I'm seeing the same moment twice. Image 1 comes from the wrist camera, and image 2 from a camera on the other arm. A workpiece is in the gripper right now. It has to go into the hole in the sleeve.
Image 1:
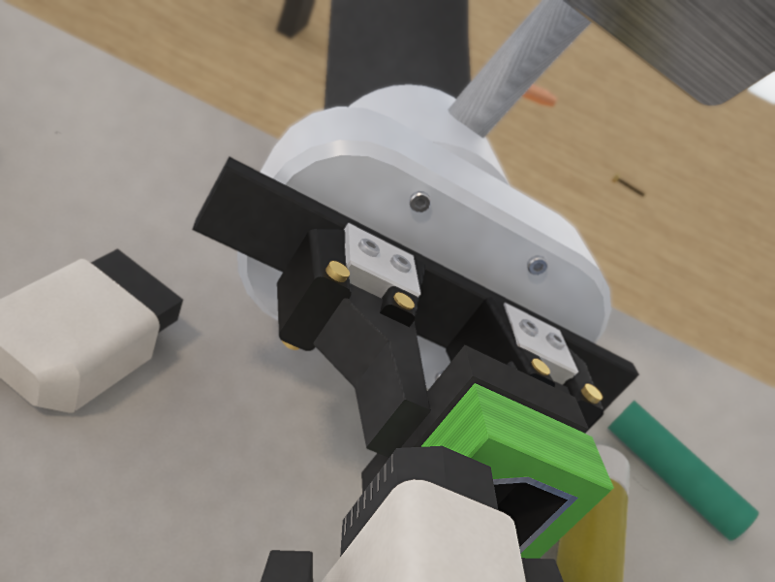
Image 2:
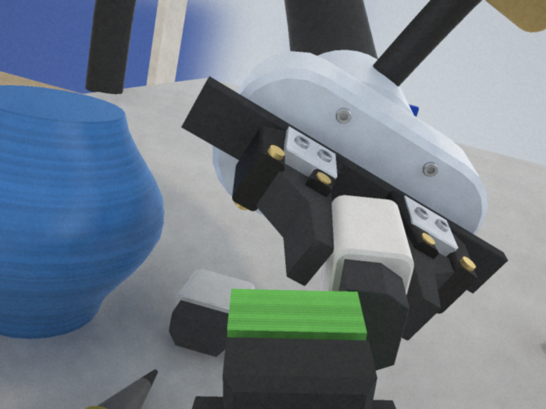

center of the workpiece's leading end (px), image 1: (408, 500)
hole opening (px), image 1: (487, 531)
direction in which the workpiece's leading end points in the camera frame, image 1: [0.00, -0.50, 0.87]
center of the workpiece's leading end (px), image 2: (370, 335)
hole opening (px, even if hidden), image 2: (289, 353)
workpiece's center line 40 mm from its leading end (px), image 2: (357, 235)
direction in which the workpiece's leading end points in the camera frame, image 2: [-0.07, 0.48, -0.87]
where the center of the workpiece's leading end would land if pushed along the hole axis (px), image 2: (372, 344)
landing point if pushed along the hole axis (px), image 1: (407, 485)

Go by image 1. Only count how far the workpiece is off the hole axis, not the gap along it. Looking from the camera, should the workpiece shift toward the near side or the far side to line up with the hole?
Far side

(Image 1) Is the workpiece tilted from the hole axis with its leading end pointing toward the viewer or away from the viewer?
away

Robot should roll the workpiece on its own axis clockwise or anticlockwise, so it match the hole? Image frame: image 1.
clockwise

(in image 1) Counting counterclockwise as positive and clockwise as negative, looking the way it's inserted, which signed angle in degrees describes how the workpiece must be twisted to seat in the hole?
-2°

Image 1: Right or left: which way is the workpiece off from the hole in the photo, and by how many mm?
Left, 11.3 mm

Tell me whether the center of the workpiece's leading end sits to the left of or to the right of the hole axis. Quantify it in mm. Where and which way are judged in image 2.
right, 17.8 mm

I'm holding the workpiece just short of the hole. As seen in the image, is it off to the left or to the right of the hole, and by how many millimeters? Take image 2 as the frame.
To the right, 17.8 mm

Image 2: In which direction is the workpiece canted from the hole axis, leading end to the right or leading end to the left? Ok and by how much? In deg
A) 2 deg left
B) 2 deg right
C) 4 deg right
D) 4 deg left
D
